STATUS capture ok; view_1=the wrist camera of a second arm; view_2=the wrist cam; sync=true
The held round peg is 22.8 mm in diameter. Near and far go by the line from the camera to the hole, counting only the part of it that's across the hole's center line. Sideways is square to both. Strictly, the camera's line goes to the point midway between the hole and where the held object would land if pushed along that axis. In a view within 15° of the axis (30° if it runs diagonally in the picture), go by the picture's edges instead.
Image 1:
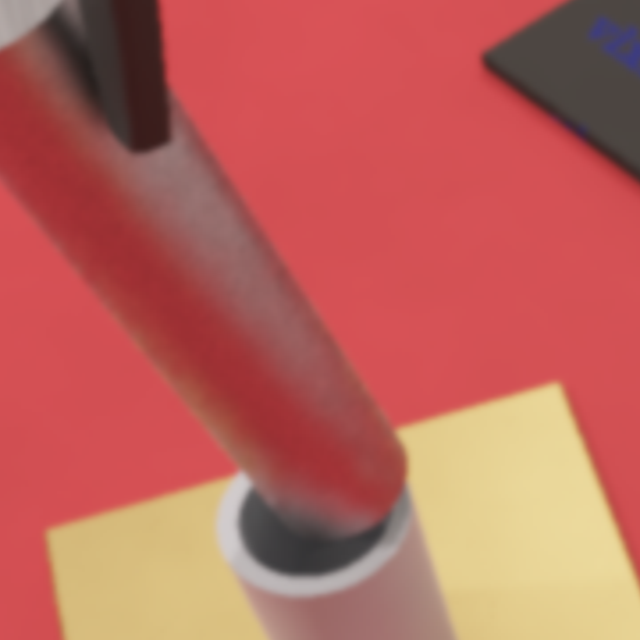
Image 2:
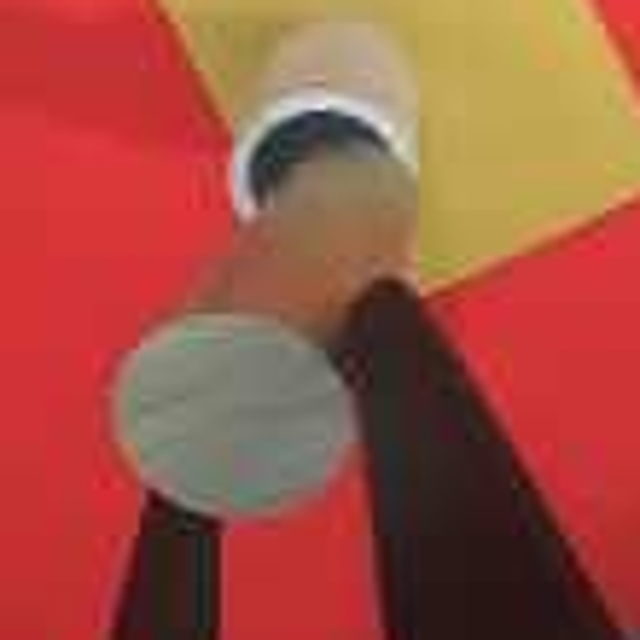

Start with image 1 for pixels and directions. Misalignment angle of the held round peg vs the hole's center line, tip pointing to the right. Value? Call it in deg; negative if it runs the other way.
10.3
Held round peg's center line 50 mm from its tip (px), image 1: (194, 279)
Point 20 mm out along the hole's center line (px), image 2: (314, 223)
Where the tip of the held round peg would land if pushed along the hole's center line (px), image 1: (345, 489)
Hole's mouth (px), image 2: (322, 178)
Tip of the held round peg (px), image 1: (341, 478)
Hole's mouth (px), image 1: (315, 512)
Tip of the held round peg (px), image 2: (351, 204)
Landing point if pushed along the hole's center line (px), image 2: (352, 198)
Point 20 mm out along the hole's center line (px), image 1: (284, 436)
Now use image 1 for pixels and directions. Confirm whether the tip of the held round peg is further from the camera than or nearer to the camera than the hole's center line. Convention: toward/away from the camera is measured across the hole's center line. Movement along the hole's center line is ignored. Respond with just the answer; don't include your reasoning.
Further
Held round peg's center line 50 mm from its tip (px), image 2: (307, 286)
